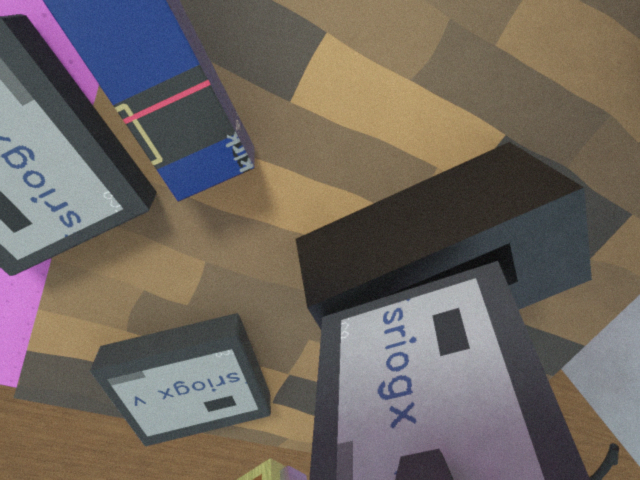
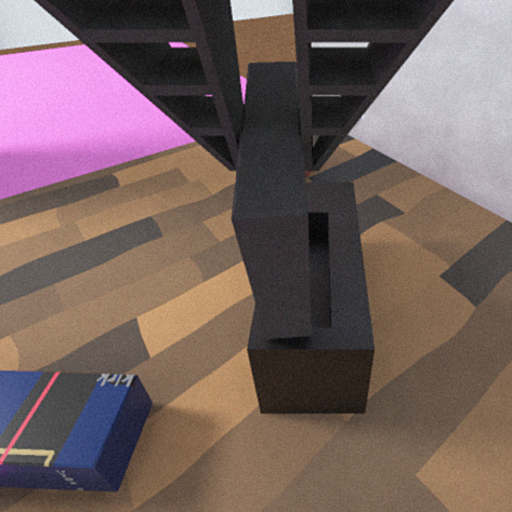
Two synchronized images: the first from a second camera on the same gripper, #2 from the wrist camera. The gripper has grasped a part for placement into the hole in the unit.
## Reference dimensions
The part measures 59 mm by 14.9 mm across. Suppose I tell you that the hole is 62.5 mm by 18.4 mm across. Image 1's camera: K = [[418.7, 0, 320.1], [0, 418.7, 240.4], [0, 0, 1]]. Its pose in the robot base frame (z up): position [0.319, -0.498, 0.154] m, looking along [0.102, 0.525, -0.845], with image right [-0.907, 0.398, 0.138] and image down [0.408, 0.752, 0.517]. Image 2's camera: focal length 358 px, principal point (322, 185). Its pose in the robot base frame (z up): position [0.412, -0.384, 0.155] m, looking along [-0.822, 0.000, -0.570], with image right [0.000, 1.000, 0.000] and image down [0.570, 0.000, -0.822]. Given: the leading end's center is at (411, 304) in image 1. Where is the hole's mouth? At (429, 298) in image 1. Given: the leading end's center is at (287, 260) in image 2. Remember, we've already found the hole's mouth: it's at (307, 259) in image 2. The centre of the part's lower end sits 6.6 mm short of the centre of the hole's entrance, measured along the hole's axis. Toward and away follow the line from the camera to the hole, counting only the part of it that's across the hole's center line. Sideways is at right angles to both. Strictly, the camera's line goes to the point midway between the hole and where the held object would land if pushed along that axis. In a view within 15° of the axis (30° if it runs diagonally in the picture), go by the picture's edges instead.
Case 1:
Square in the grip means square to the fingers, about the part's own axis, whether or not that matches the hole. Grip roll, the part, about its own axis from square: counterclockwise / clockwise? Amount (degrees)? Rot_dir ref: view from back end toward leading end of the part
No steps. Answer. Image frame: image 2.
5 degrees counterclockwise

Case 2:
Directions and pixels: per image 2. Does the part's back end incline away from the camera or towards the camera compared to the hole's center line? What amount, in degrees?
13 degrees towards

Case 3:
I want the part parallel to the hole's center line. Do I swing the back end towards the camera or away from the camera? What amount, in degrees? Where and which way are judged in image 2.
13 degrees away

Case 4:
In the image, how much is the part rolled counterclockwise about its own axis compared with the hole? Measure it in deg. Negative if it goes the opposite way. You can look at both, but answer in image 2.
5

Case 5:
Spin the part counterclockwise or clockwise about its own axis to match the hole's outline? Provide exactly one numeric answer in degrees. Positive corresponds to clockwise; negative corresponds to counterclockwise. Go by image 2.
5

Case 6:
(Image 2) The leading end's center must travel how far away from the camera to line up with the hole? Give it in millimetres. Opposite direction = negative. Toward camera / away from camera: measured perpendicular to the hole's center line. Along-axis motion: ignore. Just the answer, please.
6
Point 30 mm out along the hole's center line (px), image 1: (466, 364)
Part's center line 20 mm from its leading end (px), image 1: (419, 353)
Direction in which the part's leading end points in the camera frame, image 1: [0.06, -0.61, 0.79]
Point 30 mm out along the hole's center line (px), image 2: (305, 201)
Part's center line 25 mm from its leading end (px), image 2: (282, 221)
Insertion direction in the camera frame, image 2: [0.00, 0.82, 0.57]
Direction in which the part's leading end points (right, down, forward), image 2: [-0.01, 0.67, 0.74]
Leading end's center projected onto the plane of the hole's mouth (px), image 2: (288, 272)
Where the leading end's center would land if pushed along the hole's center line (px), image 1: (405, 291)
